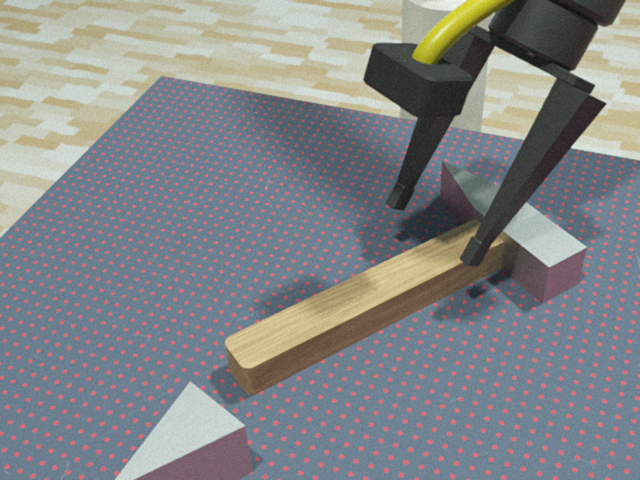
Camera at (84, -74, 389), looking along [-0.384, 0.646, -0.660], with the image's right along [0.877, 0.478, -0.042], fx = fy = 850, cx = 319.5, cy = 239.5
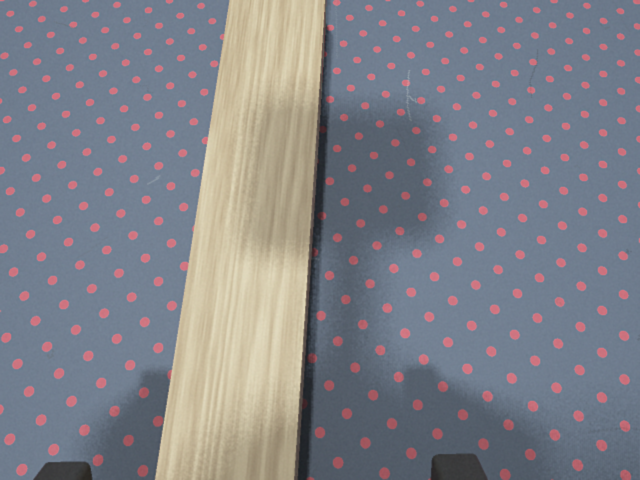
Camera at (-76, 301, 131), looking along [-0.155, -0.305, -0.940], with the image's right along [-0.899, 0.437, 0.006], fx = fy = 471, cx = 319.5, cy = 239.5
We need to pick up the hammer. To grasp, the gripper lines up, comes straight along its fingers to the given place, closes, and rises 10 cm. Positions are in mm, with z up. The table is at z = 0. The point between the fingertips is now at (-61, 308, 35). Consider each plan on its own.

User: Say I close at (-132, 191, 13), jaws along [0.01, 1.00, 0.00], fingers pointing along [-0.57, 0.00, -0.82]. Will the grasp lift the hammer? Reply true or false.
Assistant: false

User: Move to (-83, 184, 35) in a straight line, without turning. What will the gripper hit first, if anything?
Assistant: Nothing
